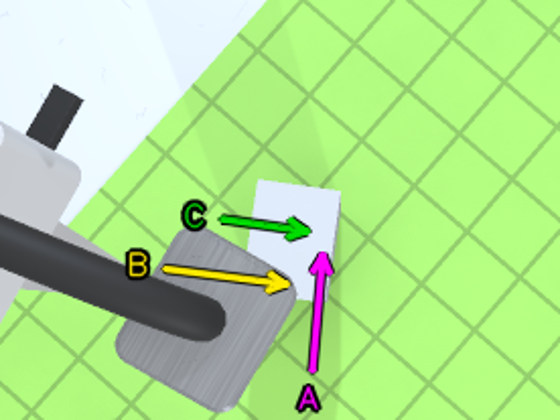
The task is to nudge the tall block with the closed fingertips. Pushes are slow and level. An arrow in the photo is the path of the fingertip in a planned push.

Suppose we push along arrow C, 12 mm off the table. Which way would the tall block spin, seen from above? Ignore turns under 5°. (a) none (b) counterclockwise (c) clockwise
c
